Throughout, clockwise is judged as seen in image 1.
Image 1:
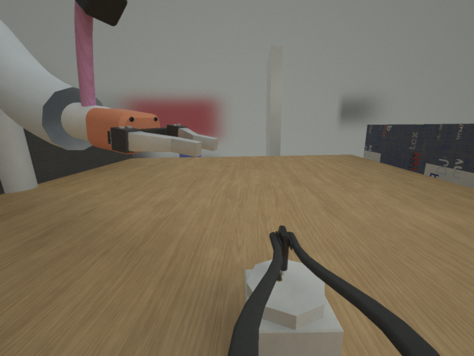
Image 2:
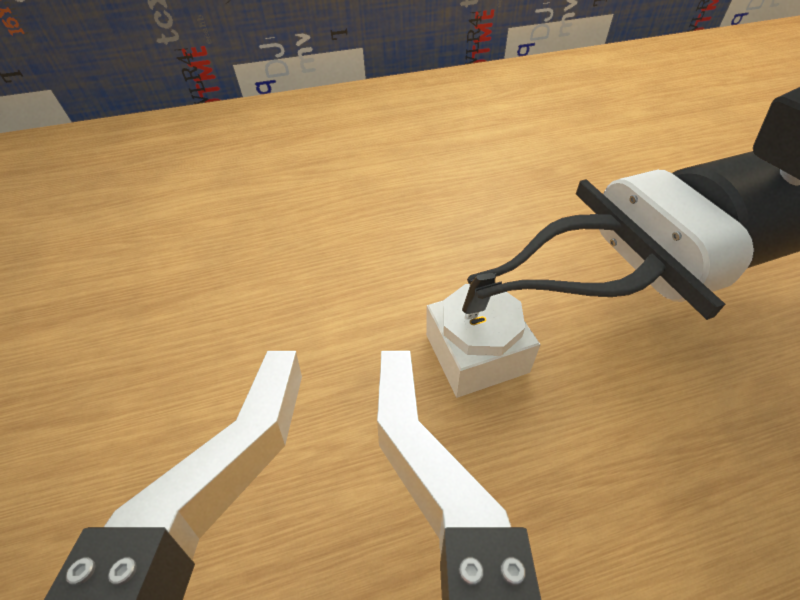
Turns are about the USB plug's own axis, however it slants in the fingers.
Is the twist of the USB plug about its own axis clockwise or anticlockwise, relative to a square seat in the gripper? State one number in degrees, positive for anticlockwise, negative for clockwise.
+0.1

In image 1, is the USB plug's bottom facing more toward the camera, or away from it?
away

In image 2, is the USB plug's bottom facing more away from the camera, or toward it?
away
